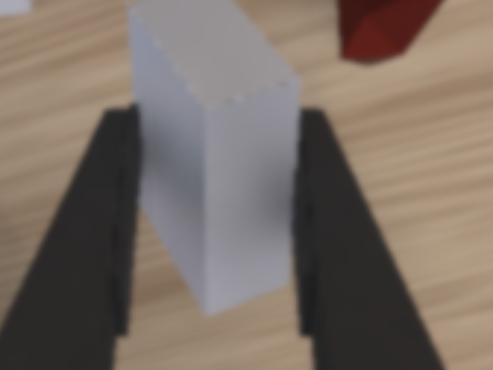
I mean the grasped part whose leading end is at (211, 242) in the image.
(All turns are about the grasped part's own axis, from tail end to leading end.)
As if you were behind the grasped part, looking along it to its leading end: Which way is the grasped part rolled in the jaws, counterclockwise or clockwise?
counterclockwise
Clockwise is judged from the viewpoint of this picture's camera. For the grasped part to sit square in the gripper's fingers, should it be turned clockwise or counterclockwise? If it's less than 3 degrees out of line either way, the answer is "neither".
clockwise
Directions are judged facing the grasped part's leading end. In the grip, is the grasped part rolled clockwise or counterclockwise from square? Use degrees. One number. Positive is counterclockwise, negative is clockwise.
-26
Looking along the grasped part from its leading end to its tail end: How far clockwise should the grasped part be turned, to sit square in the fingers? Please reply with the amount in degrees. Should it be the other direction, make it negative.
-26
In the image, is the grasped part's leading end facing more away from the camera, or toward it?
away
